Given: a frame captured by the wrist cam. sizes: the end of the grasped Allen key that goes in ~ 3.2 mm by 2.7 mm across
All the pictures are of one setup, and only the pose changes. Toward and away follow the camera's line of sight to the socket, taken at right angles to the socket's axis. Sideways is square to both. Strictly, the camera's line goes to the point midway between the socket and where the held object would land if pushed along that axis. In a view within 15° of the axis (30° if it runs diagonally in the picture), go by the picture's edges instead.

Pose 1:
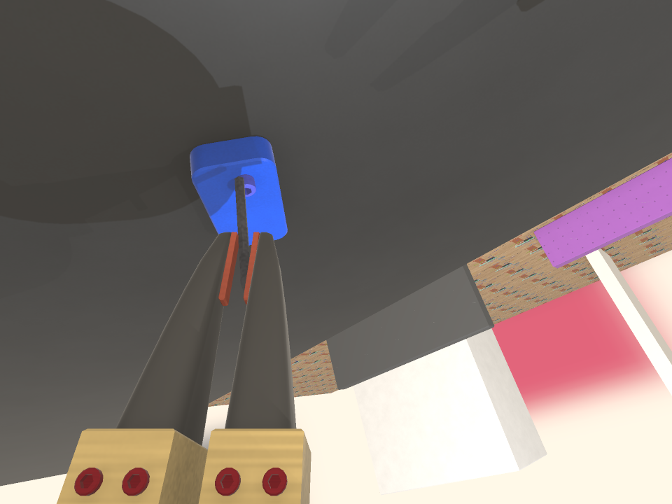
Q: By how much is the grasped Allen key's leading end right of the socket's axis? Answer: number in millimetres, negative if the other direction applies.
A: -2
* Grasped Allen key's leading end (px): (239, 179)
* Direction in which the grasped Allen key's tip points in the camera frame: [-0.17, -0.87, 0.46]

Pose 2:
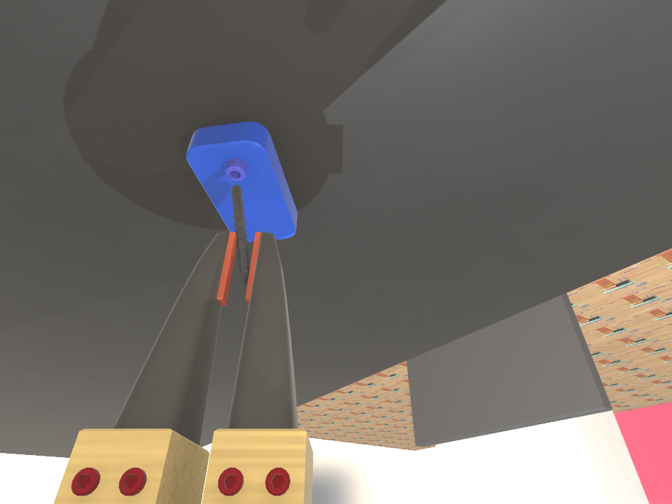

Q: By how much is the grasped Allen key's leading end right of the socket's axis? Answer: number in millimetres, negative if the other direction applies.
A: 1
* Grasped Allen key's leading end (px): (236, 187)
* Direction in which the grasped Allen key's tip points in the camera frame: [-0.22, -0.77, 0.60]

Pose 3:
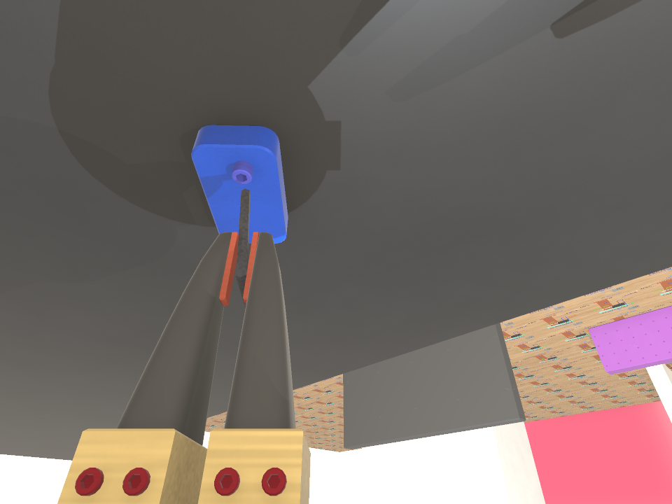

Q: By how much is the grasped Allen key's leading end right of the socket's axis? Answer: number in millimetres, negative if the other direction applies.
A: 2
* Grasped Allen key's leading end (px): (245, 192)
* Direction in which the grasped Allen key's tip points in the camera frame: [-0.13, -0.72, 0.68]

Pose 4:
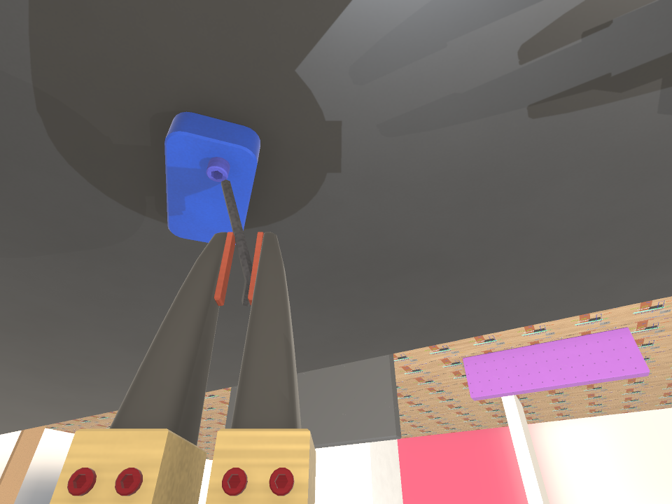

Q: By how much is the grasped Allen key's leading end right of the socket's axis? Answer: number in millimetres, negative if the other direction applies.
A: 3
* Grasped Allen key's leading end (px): (225, 182)
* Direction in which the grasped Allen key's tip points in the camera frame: [-0.32, -0.82, 0.47]
